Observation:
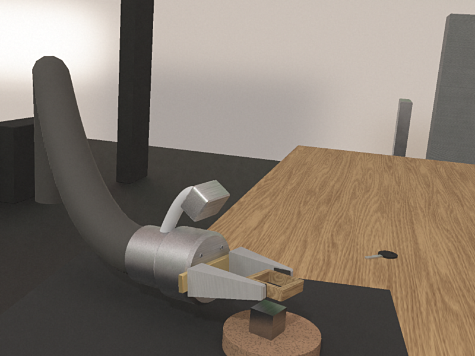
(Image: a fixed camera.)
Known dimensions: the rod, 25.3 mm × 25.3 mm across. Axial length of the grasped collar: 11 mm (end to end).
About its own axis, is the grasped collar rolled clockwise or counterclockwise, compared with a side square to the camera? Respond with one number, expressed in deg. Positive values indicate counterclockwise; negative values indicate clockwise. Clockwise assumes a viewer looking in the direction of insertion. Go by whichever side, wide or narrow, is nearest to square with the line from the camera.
-29
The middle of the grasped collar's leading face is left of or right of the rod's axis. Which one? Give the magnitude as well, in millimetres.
right, 2.8 mm
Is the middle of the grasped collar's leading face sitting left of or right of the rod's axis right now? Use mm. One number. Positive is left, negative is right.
-2.8
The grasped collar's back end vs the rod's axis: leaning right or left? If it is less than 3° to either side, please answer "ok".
ok
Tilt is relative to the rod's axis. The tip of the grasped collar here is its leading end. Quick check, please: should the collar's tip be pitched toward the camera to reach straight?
No
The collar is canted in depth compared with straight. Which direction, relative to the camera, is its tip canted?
Toward the camera
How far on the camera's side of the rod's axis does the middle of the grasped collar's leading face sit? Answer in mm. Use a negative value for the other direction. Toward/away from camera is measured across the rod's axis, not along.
3.3
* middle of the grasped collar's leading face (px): (273, 289)
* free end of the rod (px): (268, 307)
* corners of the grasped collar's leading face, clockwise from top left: (242, 288), (266, 278), (303, 291), (281, 302)
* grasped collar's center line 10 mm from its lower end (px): (274, 279)
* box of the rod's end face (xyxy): [250, 299, 286, 316]
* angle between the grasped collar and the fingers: 95°
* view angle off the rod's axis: 65°
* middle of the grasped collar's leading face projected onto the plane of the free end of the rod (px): (271, 309)
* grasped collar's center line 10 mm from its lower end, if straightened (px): (274, 279)
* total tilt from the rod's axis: 4°
